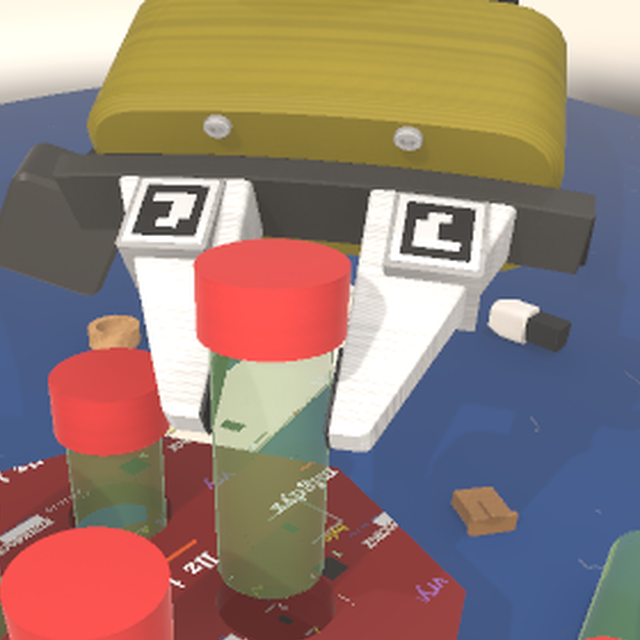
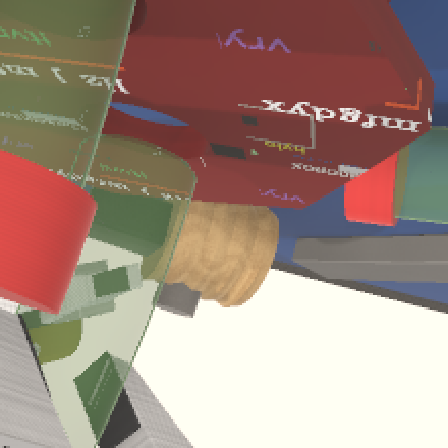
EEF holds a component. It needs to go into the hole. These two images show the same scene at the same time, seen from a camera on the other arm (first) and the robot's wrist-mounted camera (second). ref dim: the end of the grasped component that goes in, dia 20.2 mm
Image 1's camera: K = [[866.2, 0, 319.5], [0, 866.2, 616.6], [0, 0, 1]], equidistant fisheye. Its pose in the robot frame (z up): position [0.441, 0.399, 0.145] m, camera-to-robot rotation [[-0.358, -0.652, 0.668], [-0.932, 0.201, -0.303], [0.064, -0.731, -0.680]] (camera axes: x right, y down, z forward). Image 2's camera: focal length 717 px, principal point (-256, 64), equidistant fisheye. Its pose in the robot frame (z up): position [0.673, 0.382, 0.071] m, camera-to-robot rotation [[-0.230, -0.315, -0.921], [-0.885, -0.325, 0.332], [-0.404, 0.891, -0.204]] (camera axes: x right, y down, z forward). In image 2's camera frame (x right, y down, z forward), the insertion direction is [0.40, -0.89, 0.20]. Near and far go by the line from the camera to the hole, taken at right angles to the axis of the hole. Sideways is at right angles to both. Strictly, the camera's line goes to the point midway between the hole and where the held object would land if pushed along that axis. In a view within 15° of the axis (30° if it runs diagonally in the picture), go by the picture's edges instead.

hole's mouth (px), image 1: (276, 600)
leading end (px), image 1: (270, 568)
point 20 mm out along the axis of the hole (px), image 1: (280, 517)
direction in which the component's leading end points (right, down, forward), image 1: [-0.04, 0.73, 0.68]
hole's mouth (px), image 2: (142, 132)
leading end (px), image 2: (139, 158)
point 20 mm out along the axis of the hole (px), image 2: (106, 248)
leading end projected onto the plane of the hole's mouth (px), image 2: (148, 126)
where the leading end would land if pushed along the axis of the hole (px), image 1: (269, 589)

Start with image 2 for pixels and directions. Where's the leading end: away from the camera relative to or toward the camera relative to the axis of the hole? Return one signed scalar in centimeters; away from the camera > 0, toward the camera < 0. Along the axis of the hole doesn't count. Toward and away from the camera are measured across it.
-0.4

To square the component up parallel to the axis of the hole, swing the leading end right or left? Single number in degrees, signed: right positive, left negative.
-1

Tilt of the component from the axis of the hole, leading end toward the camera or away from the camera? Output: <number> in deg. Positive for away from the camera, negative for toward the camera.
1

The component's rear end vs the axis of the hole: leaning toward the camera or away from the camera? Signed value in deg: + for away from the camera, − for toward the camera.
-1

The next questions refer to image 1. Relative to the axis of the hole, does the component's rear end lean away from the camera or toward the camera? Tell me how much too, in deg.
0°
